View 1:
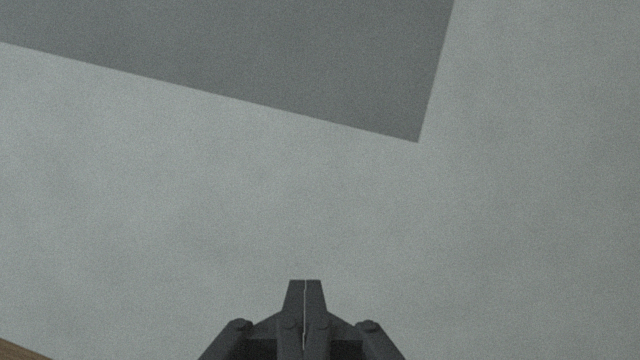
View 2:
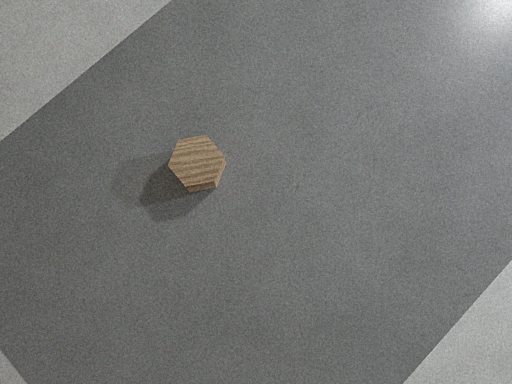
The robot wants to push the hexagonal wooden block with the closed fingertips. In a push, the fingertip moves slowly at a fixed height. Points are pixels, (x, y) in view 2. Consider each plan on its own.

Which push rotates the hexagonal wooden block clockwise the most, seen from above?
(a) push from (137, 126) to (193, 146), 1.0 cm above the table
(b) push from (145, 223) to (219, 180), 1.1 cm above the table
(a)
